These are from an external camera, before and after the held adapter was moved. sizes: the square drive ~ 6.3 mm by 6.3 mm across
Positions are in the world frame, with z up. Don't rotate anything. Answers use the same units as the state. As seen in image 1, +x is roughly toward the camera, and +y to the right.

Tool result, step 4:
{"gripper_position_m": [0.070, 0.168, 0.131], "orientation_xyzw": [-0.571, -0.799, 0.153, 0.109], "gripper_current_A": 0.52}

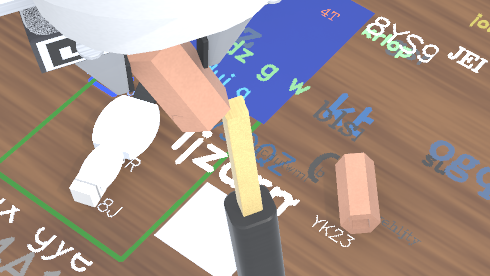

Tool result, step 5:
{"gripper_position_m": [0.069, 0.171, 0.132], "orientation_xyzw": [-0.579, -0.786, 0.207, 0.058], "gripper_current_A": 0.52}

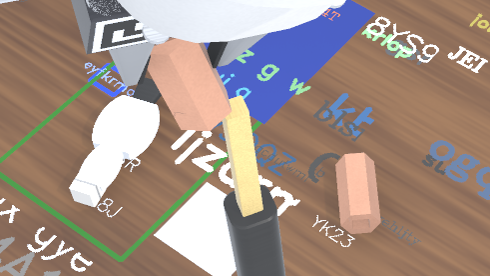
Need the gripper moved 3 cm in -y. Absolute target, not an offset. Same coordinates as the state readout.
[0.069, 0.141, 0.132]
